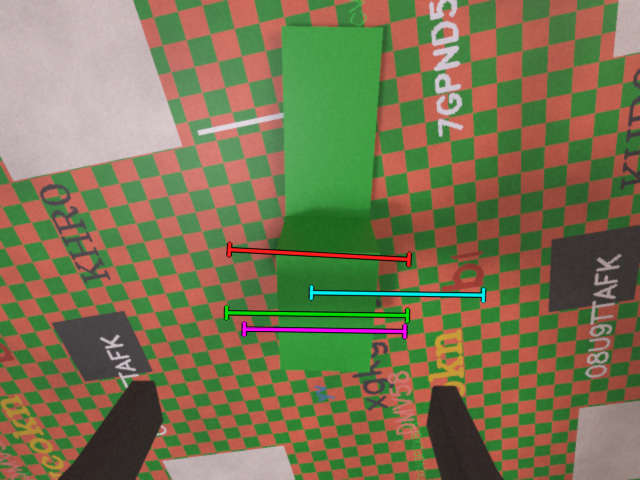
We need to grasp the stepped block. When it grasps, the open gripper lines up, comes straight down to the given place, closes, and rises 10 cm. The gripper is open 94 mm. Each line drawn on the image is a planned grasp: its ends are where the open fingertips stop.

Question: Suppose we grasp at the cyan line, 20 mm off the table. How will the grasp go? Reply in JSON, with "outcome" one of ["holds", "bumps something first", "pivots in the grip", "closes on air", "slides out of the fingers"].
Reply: {"outcome": "bumps something first"}
